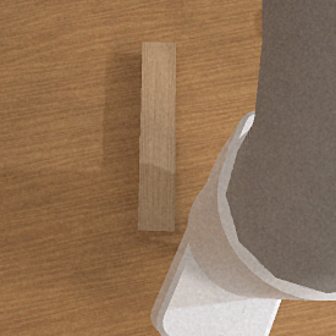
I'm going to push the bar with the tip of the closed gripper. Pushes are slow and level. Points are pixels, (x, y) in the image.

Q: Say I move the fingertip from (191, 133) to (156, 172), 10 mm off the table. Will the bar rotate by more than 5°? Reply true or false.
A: true
